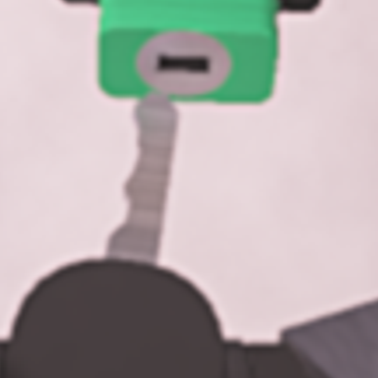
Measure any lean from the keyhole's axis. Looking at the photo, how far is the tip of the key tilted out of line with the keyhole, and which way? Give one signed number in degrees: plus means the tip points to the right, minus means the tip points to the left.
5°

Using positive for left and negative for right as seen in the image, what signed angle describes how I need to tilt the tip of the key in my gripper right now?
5°

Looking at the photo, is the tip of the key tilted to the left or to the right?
To the right.

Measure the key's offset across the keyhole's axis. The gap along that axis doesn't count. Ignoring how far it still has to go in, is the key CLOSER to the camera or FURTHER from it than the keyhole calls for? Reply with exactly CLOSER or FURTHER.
FURTHER

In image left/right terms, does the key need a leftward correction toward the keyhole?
No

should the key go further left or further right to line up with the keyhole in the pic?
further right
